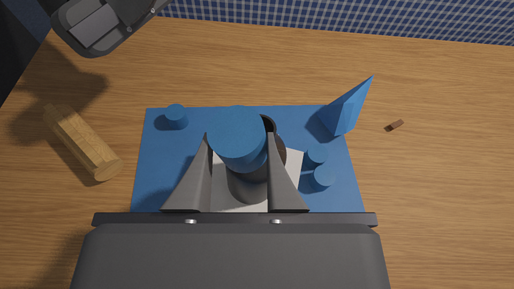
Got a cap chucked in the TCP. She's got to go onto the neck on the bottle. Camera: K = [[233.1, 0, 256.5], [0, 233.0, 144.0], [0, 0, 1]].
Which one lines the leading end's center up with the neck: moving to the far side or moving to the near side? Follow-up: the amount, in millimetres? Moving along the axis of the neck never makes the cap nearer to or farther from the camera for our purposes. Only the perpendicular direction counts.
far side, 21.0 mm

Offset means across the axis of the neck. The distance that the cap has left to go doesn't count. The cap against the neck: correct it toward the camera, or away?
away

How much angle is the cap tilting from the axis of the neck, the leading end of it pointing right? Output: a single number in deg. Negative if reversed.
11.2

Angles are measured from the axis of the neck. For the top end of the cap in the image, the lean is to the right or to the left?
left

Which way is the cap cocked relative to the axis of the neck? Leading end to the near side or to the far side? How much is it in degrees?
far side, 5.7°

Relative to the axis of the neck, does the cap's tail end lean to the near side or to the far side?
near side

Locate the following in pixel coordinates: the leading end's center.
x=244, y=149

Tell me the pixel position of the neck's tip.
x=260, y=127

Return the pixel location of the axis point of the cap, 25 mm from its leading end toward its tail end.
x=236, y=132

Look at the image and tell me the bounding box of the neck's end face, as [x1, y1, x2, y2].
[244, 114, 276, 141]

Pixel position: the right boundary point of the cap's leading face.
x=268, y=151

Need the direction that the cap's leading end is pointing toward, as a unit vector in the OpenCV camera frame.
[0.13, 0.38, 0.92]

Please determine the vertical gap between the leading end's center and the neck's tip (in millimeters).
6.1 mm

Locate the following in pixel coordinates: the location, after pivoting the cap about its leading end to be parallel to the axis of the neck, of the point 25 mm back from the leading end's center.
x=246, y=129

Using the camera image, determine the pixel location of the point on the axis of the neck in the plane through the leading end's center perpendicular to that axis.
x=260, y=122

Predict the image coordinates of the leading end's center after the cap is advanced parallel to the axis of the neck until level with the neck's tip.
x=244, y=154

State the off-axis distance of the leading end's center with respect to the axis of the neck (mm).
22.4 mm
